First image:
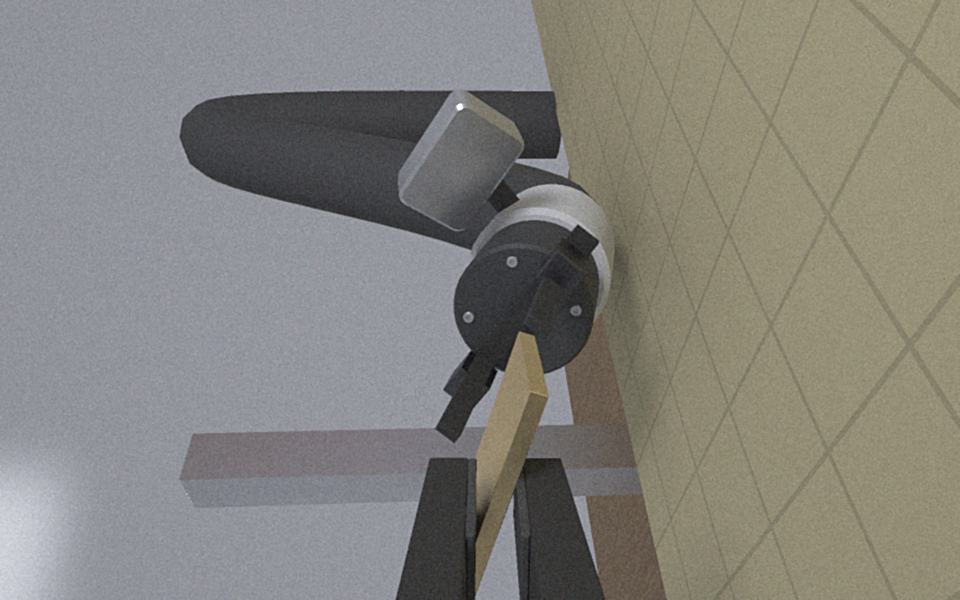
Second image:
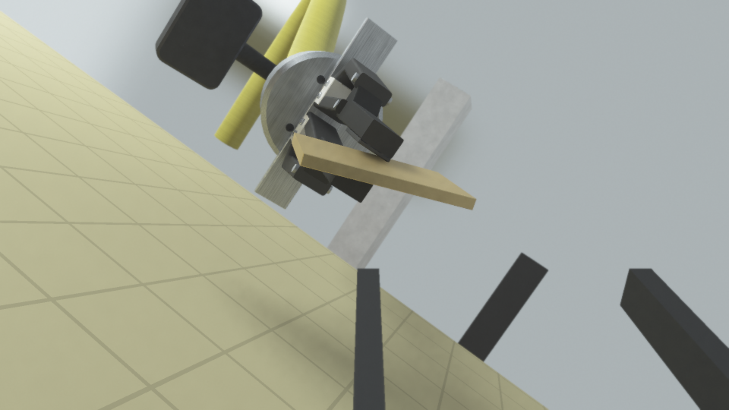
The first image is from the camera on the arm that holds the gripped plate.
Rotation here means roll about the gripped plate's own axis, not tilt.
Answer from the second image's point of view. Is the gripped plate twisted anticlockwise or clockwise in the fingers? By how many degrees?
Anticlockwise, 17°
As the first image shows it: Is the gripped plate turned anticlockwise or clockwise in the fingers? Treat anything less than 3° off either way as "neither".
Clockwise
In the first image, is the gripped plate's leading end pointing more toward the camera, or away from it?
Away
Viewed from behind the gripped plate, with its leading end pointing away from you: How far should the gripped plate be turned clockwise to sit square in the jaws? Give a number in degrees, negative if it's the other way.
-17
